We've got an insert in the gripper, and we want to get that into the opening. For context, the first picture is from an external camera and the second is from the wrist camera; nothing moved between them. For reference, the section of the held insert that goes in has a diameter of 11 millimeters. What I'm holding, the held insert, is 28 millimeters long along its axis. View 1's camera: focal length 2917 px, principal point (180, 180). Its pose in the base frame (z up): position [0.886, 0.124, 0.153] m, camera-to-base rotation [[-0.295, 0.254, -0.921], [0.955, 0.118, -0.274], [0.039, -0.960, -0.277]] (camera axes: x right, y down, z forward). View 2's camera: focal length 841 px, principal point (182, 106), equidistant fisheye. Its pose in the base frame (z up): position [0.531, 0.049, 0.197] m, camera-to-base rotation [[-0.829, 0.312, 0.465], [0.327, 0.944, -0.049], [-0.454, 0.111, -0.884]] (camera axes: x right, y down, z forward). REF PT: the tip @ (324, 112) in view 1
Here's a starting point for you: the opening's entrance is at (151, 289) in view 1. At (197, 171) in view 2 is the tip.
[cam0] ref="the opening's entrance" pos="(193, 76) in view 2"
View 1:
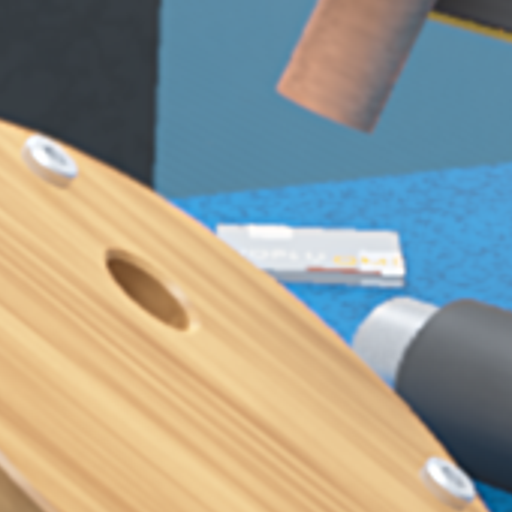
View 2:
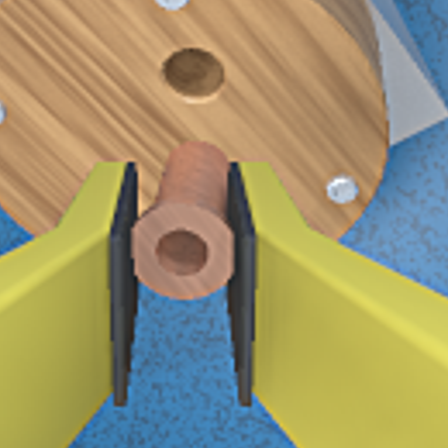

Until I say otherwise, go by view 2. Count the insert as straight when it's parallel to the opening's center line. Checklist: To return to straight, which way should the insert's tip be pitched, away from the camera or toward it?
The tip should be pitched 19° toward the camera.
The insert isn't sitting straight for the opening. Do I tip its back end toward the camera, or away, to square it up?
Away
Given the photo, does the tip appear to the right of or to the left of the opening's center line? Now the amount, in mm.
3.4 mm right
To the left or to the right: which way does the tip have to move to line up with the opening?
left
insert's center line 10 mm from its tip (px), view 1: (365, 26)
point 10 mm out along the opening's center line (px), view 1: (208, 222)
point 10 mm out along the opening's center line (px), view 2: (188, 108)
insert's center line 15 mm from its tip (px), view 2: (190, 212)
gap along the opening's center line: 26.6 mm
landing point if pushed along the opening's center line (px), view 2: (211, 77)
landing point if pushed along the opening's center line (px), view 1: (170, 293)
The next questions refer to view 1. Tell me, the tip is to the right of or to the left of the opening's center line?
right
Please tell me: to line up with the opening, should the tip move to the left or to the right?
left
